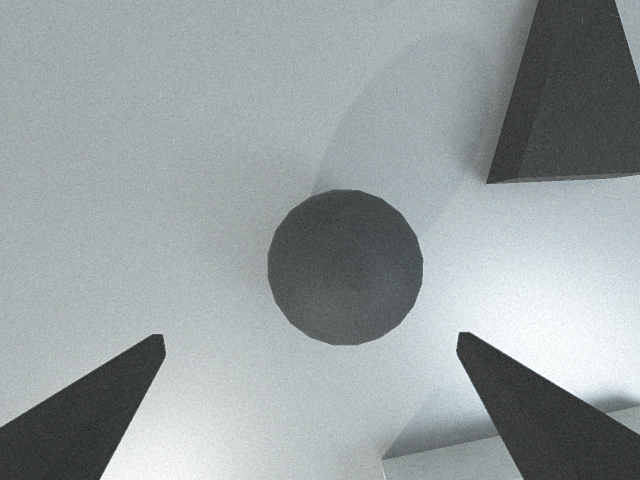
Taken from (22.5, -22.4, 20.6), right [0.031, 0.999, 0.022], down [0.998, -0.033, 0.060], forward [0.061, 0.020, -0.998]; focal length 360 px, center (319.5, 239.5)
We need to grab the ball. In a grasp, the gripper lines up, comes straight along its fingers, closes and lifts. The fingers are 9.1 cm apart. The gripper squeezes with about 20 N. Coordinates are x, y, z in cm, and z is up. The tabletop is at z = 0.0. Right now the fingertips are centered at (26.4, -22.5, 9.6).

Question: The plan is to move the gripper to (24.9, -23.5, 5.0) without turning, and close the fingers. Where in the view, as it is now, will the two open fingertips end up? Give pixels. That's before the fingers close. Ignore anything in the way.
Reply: (183, 275) and (392, 274)

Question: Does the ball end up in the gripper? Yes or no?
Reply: No

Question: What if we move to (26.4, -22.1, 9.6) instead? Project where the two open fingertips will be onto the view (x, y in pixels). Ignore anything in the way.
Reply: (178, 343) and (470, 341)

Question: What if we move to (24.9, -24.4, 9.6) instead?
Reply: (101, 300) and (398, 298)

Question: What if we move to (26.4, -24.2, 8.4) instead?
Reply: (128, 333) and (395, 331)

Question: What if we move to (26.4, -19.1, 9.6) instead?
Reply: (276, 339) and (565, 337)

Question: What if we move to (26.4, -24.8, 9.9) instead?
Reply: (82, 351) and (387, 348)

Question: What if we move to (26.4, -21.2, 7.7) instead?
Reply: (222, 324) and (471, 322)

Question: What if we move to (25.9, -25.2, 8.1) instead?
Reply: (104, 317) and (365, 315)

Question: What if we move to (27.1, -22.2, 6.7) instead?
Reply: (203, 337) and (436, 335)
